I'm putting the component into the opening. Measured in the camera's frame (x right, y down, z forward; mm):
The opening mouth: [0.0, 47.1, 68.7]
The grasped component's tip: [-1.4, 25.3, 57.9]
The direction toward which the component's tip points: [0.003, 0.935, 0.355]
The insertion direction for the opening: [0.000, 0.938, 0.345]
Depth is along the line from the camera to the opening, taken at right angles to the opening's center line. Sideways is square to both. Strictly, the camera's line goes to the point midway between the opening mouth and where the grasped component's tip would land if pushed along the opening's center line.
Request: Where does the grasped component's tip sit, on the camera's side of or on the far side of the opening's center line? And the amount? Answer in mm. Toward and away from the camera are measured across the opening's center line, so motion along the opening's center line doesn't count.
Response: camera's side, 2.6 mm
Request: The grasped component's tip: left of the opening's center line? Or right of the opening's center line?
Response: left
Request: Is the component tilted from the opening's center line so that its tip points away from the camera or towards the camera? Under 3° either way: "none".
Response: none
